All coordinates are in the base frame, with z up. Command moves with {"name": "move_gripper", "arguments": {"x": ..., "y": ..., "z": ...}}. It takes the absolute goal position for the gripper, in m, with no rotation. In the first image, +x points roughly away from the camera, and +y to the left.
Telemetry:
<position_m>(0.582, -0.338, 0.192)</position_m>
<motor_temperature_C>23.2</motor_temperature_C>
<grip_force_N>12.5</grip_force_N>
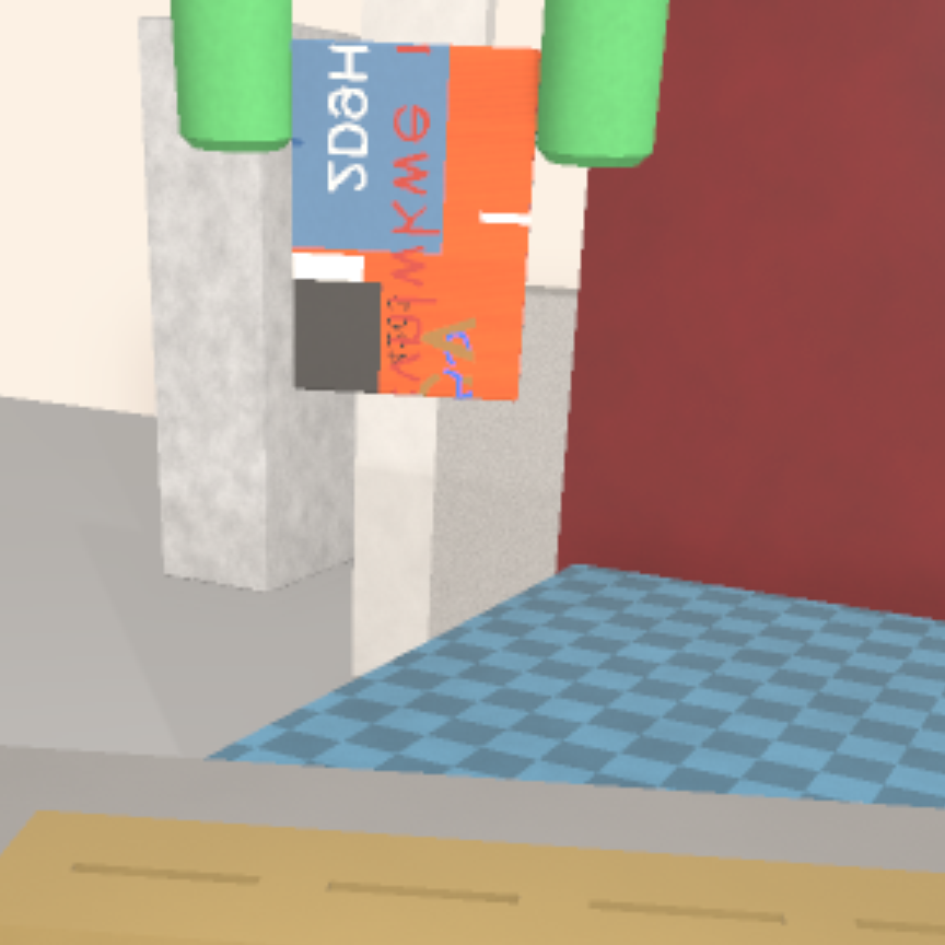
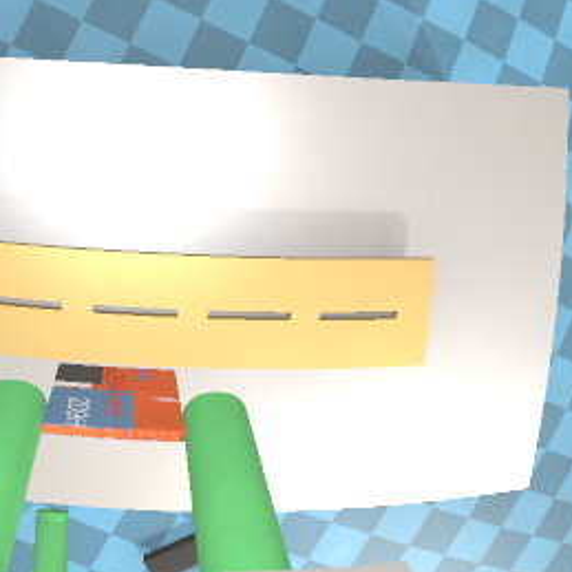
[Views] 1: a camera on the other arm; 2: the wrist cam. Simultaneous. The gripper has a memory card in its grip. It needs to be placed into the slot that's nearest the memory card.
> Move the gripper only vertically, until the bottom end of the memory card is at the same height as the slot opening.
{"name": "move_gripper", "arguments": {"x": 0.582, "y": -0.338, "z": 0.132}}

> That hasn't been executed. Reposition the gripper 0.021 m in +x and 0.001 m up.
{"name": "move_gripper", "arguments": {"x": 0.603, "y": -0.338, "z": 0.193}}
